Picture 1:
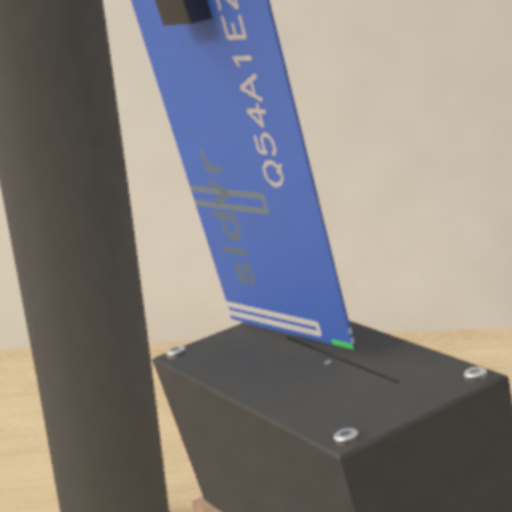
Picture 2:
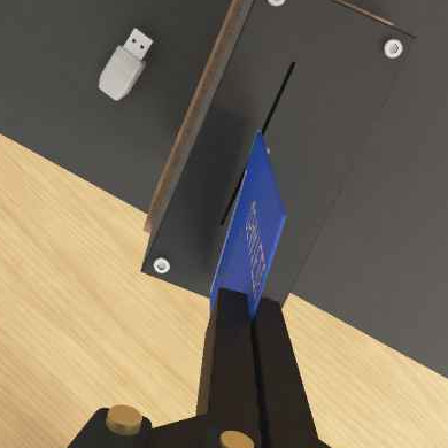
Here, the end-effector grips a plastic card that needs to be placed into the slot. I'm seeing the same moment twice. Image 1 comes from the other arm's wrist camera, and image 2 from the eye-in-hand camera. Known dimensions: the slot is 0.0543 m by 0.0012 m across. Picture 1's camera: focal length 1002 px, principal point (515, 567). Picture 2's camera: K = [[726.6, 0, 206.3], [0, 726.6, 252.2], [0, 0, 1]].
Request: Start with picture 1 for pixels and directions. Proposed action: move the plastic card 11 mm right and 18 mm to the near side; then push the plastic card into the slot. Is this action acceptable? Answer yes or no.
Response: No. Turn the plastic card 8 deg clockwise, as seen from its rear end. Then make that move, and push it straight in.
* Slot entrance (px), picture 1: (339, 358)
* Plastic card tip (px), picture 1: (290, 333)
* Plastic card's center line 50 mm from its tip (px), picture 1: (234, 138)
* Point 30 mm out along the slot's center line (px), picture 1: (309, 243)
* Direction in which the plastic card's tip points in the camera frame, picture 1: [0.14, 0.81, 0.56]
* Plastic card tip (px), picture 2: (234, 212)
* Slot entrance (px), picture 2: (256, 146)
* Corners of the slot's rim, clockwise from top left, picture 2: (290, 64), (294, 66), (224, 222), (220, 221)
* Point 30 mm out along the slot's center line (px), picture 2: (262, 170)
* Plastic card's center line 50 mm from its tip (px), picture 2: (238, 273)
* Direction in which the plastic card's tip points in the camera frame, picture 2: [0.01, -0.35, 0.94]
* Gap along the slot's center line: 3 mm
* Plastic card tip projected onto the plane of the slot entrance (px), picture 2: (234, 209)
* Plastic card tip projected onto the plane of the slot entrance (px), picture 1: (293, 344)
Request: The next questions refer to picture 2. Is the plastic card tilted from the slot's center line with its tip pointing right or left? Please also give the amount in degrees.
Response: 0 deg
